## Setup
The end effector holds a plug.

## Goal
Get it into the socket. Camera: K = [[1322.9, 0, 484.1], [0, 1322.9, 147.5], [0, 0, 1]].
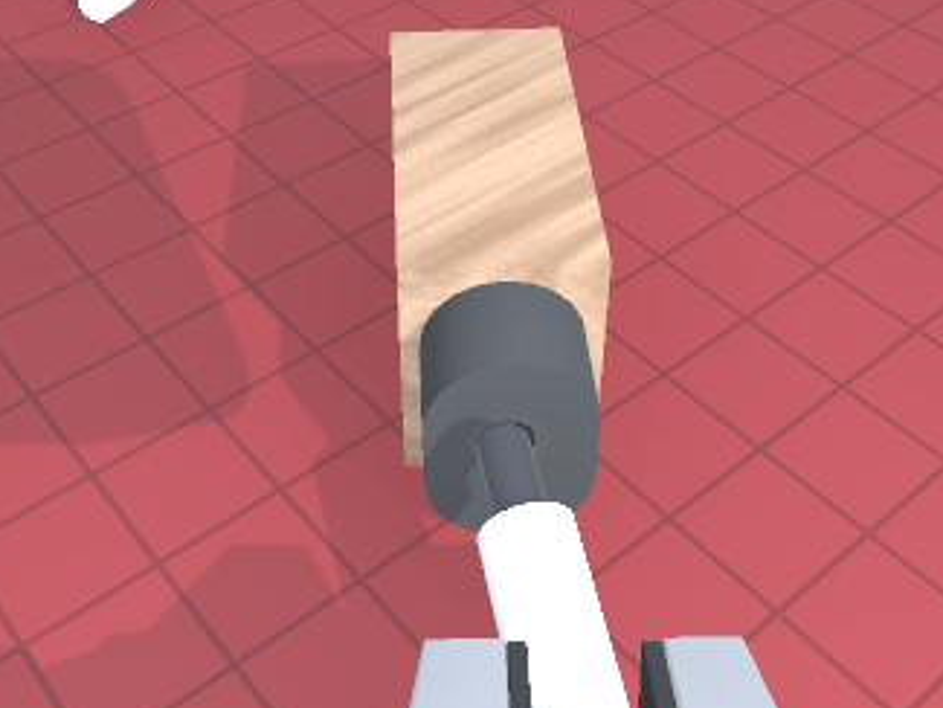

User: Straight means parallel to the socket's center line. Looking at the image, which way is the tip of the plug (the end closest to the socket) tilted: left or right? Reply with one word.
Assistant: left
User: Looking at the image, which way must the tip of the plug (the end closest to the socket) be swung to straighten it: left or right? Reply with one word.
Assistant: right
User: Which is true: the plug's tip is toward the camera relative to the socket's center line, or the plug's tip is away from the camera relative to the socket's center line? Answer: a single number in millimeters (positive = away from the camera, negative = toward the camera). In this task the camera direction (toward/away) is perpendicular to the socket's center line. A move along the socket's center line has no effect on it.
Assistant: -5
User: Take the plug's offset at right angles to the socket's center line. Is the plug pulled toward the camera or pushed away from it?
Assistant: pulled
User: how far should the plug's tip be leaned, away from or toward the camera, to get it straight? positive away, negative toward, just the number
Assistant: +8.3°
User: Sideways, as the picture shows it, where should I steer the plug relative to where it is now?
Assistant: Further right
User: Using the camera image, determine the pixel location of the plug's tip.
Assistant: (500, 434)
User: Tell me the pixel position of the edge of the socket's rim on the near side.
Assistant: (505, 421)
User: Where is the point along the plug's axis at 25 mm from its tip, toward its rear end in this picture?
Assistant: (562, 668)
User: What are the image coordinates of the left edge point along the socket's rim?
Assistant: (479, 443)
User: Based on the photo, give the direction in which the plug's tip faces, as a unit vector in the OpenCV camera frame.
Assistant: [-0.21, -0.69, 0.69]
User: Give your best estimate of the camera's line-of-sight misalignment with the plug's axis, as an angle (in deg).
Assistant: 58.0°
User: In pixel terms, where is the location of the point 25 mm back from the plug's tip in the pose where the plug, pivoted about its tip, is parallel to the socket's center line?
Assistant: (523, 654)
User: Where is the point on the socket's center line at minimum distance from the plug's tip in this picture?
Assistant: (510, 468)
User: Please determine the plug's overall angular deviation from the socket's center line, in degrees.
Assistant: 11.2°
